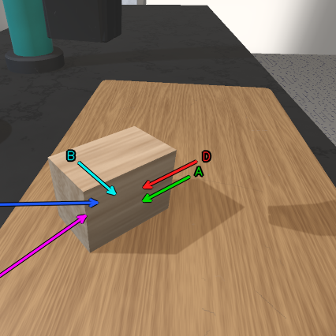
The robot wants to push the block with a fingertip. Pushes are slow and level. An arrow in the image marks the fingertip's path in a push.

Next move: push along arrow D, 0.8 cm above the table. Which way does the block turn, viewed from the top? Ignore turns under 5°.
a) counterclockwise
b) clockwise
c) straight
c
